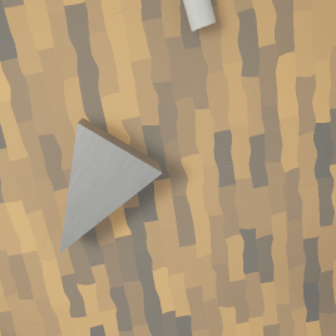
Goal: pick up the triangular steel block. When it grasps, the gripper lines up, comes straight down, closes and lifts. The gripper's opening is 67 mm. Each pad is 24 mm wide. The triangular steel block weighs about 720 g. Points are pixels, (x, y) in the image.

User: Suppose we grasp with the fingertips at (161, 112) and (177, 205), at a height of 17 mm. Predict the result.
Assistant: It slips out of the fingers as they lift.
